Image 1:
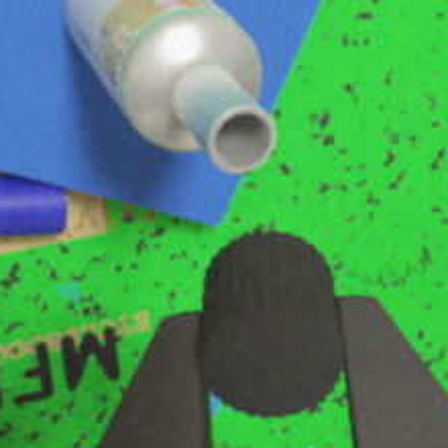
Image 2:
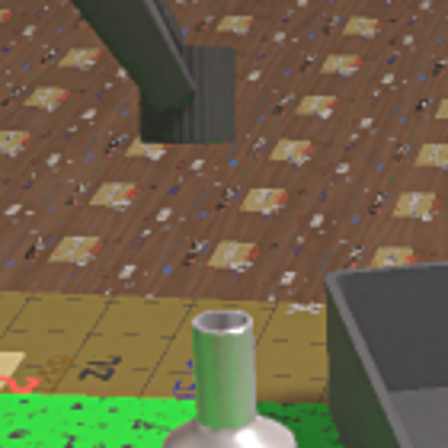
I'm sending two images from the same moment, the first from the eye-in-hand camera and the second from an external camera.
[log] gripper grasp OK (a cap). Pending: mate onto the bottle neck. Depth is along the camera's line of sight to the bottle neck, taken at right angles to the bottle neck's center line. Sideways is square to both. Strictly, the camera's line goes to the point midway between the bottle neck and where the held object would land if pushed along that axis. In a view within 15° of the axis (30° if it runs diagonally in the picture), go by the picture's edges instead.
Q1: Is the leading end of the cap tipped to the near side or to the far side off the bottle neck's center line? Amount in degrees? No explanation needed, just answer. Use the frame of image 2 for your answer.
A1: 19° to the near side
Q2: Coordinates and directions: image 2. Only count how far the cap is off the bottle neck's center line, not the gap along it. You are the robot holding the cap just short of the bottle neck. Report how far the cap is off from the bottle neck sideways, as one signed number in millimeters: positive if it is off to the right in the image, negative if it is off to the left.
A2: -4.5 mm
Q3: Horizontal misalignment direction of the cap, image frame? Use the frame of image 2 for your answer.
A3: left
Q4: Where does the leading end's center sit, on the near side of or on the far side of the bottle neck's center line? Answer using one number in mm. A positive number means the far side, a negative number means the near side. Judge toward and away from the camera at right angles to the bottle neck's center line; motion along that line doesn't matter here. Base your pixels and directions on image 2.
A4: +8.8
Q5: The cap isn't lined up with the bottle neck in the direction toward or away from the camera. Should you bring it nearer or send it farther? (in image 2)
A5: Nearer
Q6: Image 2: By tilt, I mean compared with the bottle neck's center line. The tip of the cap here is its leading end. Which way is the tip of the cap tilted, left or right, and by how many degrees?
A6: Left, 2 degrees
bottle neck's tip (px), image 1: (242, 141)
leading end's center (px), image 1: (268, 285)
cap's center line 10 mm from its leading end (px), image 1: (270, 332)
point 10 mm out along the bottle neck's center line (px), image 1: (266, 168)
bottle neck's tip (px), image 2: (222, 320)
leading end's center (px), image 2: (187, 142)
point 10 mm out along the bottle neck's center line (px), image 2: (219, 268)
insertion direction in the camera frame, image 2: [0.03, 0.86, 0.52]
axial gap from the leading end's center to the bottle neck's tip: 30.3 mm
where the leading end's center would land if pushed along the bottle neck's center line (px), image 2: (196, 303)
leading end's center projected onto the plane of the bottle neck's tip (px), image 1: (196, 186)
